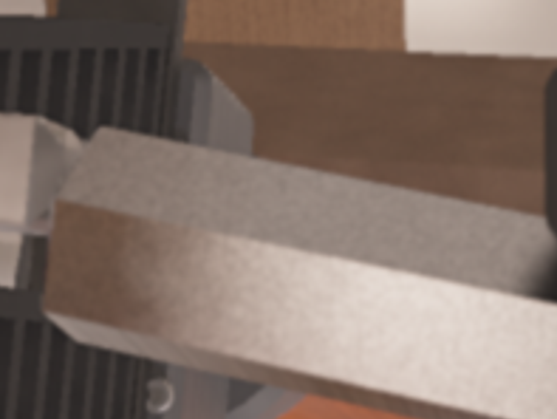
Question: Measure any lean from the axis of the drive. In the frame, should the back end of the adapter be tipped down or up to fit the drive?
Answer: up
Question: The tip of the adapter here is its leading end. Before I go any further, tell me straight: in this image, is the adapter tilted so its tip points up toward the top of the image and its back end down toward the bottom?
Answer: Yes
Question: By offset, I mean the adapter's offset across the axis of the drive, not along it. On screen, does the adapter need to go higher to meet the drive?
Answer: Yes
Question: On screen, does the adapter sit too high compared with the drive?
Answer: No
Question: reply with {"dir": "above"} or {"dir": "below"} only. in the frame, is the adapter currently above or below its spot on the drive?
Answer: {"dir": "below"}
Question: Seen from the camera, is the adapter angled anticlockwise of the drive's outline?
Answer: No
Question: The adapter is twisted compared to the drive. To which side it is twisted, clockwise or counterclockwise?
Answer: Clockwise
